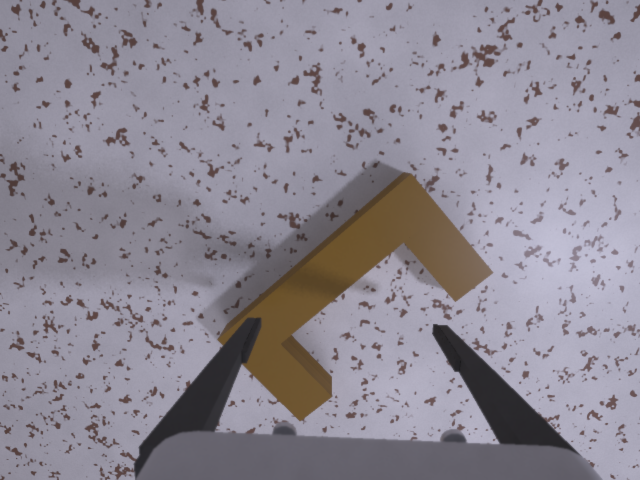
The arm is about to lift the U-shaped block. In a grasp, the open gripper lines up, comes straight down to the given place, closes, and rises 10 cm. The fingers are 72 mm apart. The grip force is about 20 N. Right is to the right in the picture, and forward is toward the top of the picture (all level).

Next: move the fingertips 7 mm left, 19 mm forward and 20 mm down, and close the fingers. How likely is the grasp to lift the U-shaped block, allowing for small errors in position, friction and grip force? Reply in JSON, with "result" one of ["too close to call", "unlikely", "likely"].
{"result": "too close to call"}

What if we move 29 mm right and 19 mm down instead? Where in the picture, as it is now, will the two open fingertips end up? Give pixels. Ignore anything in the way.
[330, 305] and [484, 311]

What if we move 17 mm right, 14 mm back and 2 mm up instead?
[302, 355] and [472, 362]

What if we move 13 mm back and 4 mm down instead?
[264, 346] and [427, 352]

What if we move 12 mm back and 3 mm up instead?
[261, 352] and [432, 359]
